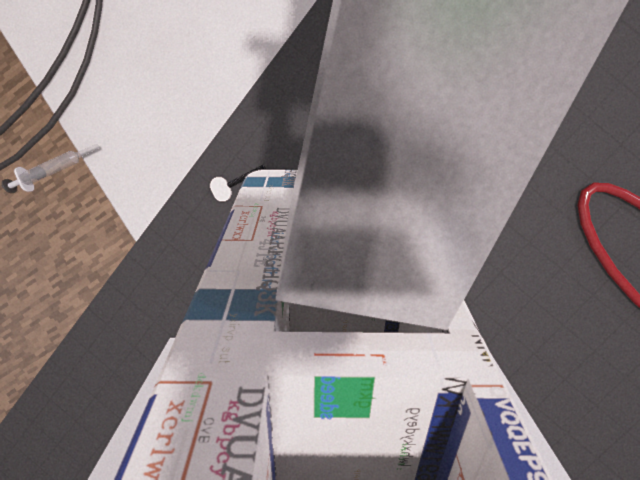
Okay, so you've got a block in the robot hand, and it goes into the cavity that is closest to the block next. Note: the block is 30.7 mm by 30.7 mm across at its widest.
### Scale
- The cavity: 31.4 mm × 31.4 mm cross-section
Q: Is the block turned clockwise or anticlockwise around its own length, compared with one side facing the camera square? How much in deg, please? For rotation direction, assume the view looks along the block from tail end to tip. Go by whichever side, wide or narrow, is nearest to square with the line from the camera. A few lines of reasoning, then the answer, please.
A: Across its tip, its midline runs from (285, 252) to (422, 278)
Square to the camera, that would run from (289, 243) to (424, 289)
So it's rolled about 15° anticlockwise
Answer: anticlockwise, 15 deg
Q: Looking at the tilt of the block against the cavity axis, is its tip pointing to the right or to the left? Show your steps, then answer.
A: Tip at (355, 266)
30 mm back along its center line: (403, 124)
If it were straight, that would be at (366, 119)
The difference has a component of 37.2 px to the right
At about 6.03 px/mm, that's 37.2 / 6.03 = 6.2 mm
Its tail end leans asin(6.2 / 30) = 12° that way, so its tip points to the left
Answer: left
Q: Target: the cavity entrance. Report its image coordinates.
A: (355, 278)
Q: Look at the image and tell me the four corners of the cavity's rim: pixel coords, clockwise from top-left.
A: (286, 239), (413, 240), (450, 333), (273, 331)
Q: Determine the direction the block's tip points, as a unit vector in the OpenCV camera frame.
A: [-0.22, 0.83, 0.51]
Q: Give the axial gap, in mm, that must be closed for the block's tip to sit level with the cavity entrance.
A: 3.3 mm
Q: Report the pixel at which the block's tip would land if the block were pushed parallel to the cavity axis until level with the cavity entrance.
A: (354, 278)
